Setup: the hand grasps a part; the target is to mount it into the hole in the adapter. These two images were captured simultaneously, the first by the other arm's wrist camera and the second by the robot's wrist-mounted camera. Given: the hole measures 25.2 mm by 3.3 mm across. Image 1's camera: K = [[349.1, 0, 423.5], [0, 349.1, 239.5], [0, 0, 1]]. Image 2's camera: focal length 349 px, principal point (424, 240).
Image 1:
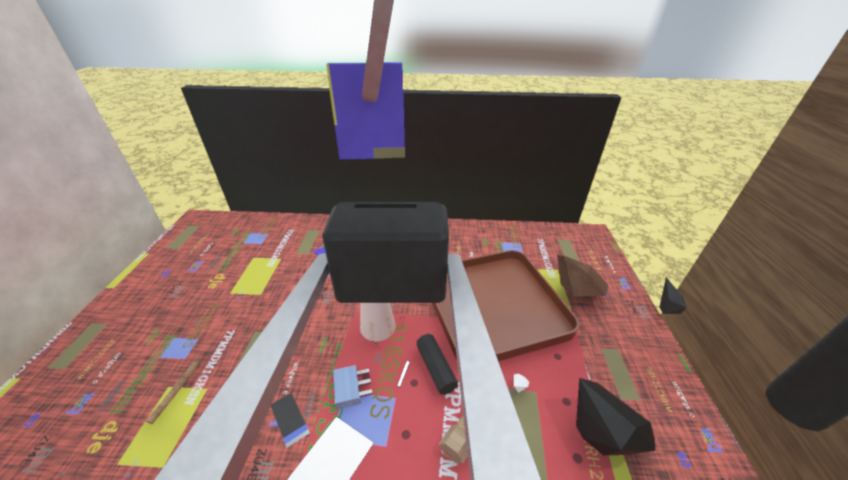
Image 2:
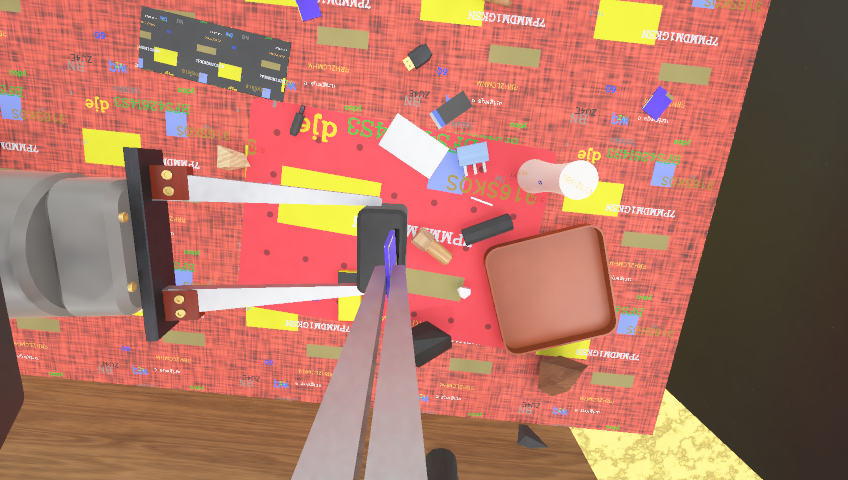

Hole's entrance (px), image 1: (385, 206)
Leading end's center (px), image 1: (372, 157)
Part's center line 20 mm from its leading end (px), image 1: (367, 102)
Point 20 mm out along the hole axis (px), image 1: (381, 159)
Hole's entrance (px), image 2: (395, 251)
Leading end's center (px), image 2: (394, 254)
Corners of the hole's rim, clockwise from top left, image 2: (393, 228), (399, 228), (398, 274), (392, 273)
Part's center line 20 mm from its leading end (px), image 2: (390, 266)
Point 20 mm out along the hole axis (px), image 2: (393, 261)
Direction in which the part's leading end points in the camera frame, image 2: [-0.01, -0.21, 0.98]
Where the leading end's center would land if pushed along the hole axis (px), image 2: (396, 245)
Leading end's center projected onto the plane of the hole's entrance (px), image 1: (377, 205)

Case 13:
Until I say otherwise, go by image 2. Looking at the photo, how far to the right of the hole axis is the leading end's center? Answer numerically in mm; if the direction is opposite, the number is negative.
0.3

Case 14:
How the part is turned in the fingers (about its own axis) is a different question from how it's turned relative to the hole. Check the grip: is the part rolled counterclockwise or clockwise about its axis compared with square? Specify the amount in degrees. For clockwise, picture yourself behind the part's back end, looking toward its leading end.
0.1° counterclockwise

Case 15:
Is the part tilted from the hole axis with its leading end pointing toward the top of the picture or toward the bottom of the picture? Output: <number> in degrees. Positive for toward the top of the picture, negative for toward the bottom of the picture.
0.5

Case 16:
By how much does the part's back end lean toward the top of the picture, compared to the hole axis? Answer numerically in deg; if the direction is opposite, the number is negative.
-0.5

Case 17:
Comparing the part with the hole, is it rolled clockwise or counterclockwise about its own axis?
Counterclockwise

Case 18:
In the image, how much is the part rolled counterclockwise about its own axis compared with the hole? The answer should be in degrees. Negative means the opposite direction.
5.0

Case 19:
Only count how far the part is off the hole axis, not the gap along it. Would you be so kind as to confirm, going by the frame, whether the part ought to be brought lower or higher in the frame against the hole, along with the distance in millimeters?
Lower, 3.4 mm

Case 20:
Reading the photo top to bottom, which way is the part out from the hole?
Toward the top

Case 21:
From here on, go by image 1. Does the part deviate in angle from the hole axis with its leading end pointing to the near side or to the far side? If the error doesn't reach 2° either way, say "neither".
neither
